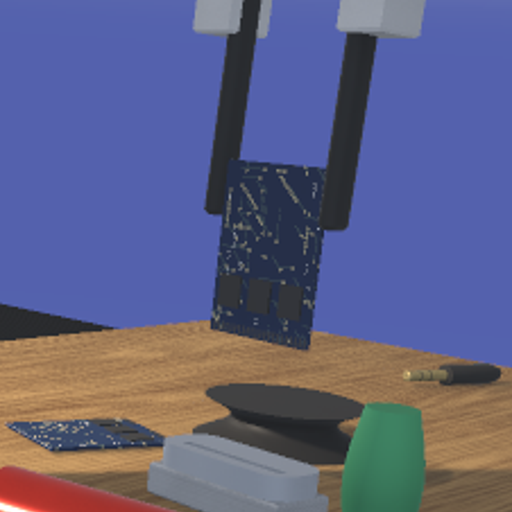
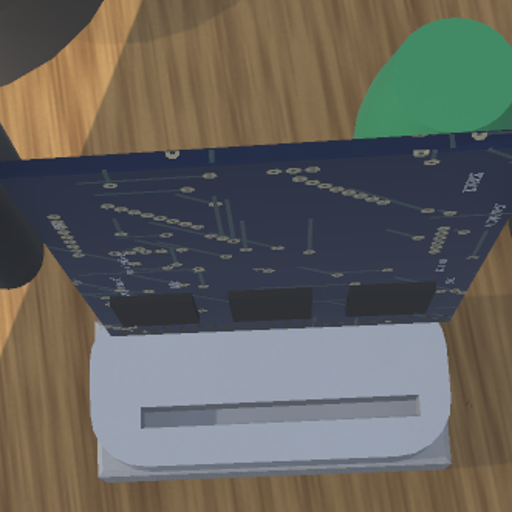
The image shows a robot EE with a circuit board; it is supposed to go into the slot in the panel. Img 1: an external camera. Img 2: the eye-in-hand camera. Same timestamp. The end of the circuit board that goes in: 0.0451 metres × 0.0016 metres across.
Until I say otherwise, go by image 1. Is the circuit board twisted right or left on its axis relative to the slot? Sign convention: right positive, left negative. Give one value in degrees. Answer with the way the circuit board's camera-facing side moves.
-0.6
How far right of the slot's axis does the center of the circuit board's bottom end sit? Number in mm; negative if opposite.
4
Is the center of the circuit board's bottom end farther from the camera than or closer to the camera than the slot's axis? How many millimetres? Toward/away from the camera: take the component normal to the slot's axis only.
4 mm farther
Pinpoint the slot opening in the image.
[233, 457]
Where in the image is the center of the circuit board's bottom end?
[257, 339]
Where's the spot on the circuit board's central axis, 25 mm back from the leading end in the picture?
[265, 271]
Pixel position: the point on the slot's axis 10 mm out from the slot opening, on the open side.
[236, 431]
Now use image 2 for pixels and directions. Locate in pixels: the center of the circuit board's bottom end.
[277, 323]
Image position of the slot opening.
[278, 411]
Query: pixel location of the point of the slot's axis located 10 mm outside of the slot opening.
[277, 402]
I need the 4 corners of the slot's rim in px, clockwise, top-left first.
[140, 407], [419, 394], [420, 416], [140, 428]
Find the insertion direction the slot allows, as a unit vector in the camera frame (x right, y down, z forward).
[0.13, 0.22, 0.97]
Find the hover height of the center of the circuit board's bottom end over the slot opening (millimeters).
44
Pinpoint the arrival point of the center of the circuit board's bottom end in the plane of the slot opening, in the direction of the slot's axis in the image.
[280, 380]
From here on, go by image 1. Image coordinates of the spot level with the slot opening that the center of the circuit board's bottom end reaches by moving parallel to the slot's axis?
[244, 456]
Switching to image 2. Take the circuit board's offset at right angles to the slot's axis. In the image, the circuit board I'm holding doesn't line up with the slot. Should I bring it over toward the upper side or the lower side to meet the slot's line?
lower
